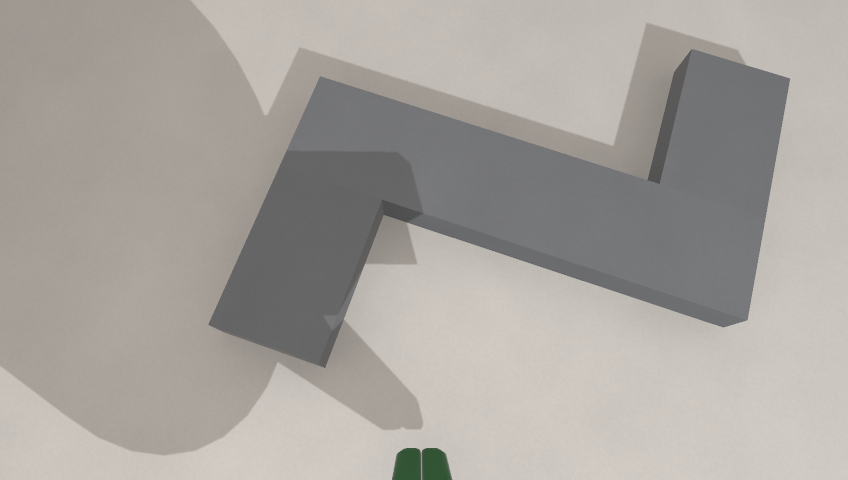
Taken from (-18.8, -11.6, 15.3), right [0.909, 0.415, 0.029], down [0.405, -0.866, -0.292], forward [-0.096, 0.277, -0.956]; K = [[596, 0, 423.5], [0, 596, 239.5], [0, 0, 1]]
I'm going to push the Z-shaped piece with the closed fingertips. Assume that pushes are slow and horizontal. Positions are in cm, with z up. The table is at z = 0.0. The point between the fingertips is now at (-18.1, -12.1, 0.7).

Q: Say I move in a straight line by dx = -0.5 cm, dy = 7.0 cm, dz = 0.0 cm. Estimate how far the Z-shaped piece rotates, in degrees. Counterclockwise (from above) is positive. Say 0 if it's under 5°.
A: 0
